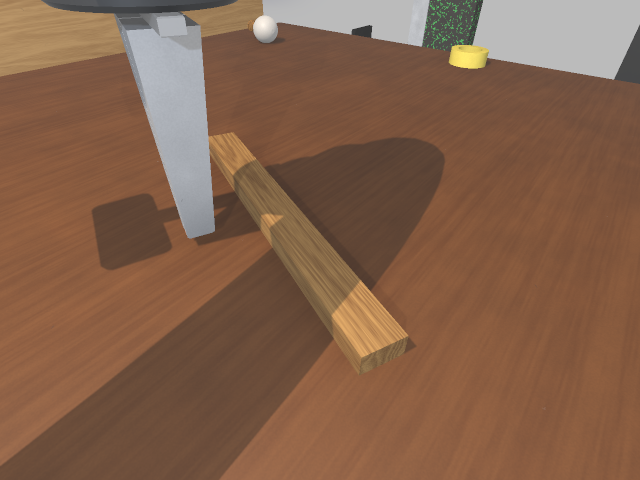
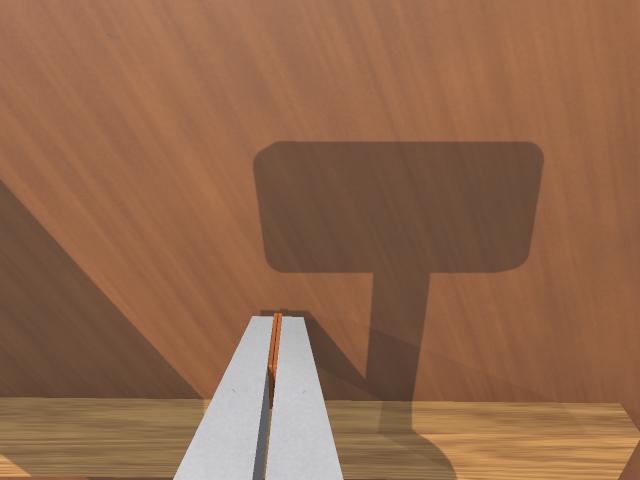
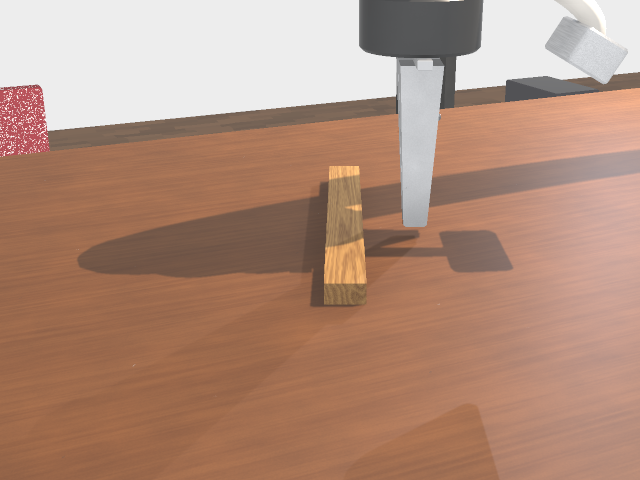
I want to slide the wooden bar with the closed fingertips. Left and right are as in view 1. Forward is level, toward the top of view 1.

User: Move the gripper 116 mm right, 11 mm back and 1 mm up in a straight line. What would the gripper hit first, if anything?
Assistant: The wooden bar
